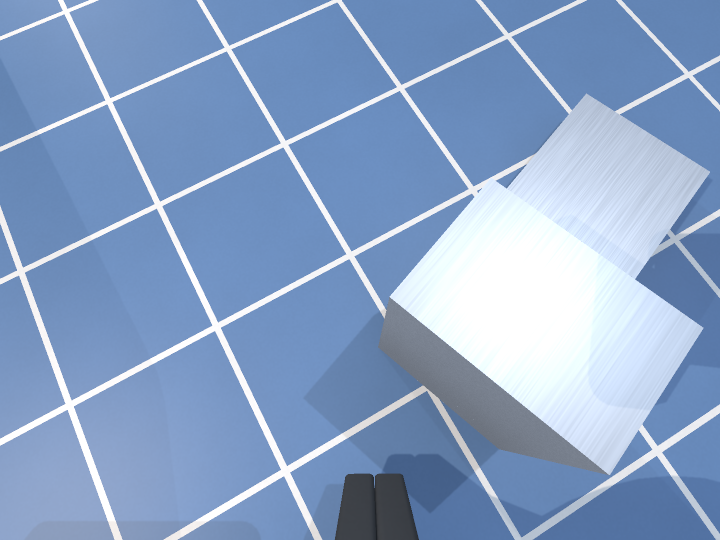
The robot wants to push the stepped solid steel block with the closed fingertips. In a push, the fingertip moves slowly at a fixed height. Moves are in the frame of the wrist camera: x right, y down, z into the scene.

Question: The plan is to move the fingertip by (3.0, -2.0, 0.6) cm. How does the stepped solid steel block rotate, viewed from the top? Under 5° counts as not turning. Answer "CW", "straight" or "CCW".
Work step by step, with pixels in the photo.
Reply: The push goes from (374, 492) to (499, 395).
In the photo, it goes mostly right.
The center of mass is at (526, 293). Projected to the push's height, it's at (516, 301).
The push's line passes below the center of mass.
Pushing right, below the center of mass, turns it counterclockwise.
Answer: CCW

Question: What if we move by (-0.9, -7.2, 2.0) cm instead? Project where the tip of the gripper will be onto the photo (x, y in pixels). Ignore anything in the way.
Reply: (337, 186)

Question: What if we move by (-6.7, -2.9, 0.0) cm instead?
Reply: (75, 363)

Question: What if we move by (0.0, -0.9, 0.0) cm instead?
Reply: (374, 452)
